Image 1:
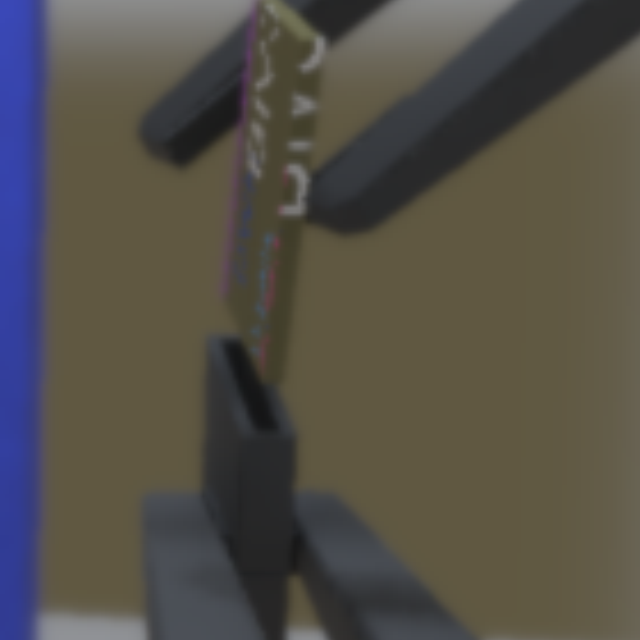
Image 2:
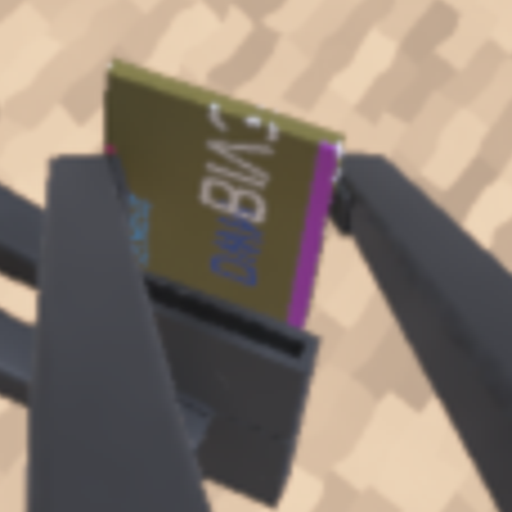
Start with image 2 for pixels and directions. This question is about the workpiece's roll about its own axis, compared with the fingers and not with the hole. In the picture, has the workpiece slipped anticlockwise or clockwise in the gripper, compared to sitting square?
clockwise
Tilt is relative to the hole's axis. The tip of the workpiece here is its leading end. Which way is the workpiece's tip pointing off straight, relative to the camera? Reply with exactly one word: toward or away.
away
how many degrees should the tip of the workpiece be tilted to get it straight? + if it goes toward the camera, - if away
+3.8°
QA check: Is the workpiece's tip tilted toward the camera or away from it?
The tip is tilted 3.8° away from the camera.
